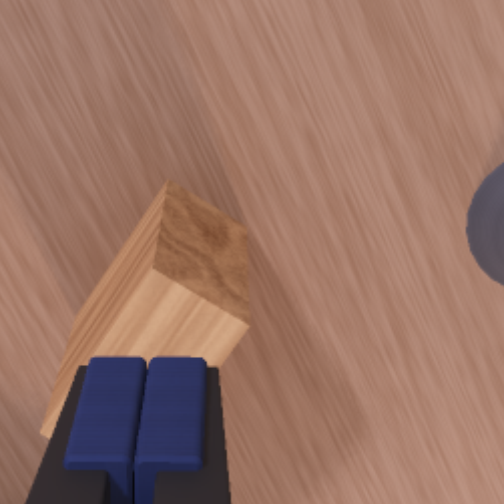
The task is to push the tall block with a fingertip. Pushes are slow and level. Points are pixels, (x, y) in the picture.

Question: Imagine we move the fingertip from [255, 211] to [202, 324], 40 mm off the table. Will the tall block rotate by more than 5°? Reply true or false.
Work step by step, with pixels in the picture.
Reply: In the picture, it goes mostly down.
The center of mass is at [152, 320]. Projected to the push's height, it's at [149, 338].
The push's line passes right of the center of mass.
Pushing down, right of the center of mass, turns it clockwise.
Answer: true
